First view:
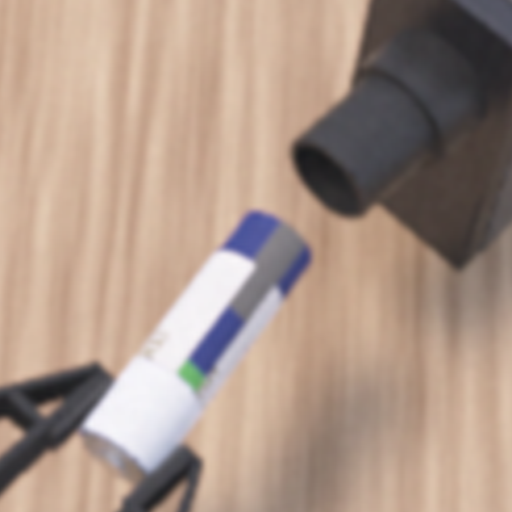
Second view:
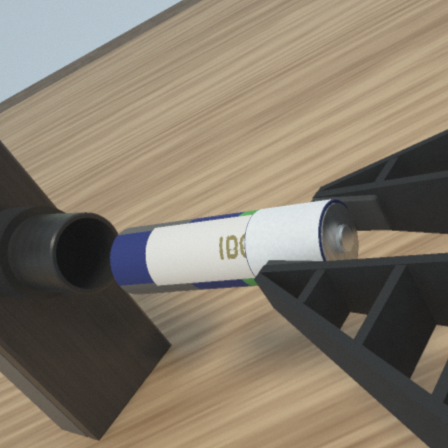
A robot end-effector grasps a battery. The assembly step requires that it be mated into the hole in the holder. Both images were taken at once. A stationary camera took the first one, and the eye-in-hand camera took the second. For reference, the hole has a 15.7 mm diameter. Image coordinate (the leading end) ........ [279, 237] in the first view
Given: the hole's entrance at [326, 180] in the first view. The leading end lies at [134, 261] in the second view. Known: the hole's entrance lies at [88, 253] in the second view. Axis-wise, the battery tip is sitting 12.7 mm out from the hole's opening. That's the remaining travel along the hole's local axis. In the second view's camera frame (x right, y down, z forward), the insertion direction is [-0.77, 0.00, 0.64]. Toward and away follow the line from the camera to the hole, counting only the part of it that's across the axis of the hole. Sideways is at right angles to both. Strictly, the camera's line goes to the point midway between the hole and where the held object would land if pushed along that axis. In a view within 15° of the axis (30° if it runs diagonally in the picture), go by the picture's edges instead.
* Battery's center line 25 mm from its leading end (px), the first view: [198, 345]
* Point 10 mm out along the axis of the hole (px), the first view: [287, 215]
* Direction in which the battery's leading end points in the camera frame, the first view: [0.58, -0.70, 0.41]
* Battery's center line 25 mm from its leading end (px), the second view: [228, 251]
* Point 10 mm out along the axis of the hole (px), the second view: [115, 253]
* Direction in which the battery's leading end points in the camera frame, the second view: [-0.86, 0.09, 0.51]
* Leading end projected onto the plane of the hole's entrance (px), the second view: [100, 260]
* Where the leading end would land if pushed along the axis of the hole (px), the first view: [328, 193]

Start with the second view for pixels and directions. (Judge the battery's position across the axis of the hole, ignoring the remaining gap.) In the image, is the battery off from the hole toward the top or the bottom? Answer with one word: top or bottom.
bottom

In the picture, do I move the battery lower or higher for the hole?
Move it higher in the picture.

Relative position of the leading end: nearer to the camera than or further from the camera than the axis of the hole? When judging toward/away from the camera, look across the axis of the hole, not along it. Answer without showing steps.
Further

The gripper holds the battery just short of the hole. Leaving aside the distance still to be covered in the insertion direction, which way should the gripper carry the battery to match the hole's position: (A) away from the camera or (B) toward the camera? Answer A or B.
B

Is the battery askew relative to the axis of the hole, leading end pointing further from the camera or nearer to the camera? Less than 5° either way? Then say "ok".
Nearer

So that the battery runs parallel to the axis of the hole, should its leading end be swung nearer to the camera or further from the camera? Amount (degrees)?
Further, 8.6°

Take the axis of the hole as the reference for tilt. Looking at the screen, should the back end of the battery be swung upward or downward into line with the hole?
downward

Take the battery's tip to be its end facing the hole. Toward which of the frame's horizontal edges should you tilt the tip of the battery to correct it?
Toward the top edge

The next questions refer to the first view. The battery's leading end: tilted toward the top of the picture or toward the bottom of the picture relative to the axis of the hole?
Up

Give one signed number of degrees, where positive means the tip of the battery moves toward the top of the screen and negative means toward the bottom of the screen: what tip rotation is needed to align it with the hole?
-10.1
